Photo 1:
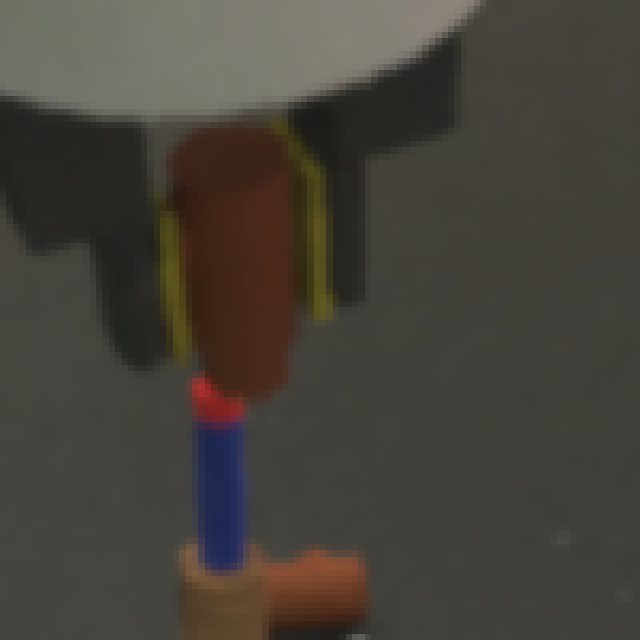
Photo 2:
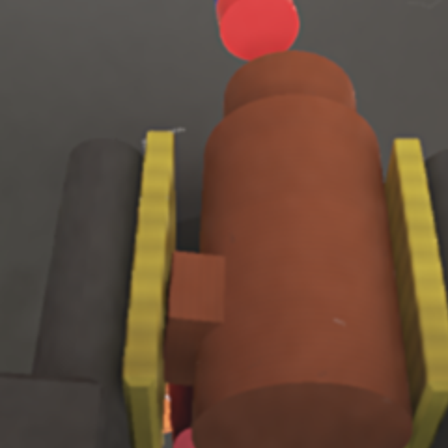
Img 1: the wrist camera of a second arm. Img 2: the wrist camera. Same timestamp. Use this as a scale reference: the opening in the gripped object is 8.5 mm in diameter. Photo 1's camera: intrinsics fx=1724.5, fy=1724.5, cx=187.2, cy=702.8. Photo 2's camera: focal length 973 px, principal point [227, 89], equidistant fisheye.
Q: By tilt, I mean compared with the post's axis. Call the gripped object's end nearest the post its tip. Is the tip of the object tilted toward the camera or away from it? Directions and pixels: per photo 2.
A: toward
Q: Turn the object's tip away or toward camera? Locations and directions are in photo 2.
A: away
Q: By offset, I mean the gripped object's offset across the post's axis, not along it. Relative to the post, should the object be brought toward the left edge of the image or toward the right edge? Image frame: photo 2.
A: It should be brought toward the left edge.
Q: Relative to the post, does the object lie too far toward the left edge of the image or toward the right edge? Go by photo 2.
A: It lies too far toward the right edge.
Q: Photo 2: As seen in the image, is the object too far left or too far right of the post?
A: Too far right
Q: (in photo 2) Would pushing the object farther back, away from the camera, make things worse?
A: Yes
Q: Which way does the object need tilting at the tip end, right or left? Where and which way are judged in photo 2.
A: Left
